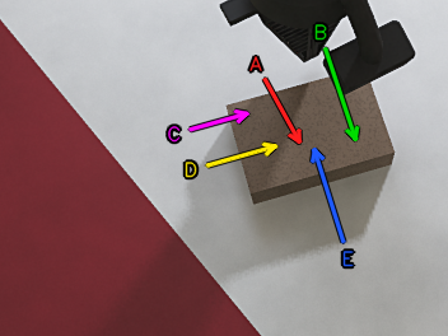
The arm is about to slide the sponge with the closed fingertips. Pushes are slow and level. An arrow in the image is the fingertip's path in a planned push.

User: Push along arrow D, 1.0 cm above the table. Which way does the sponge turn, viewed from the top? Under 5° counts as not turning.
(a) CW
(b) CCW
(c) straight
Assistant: c
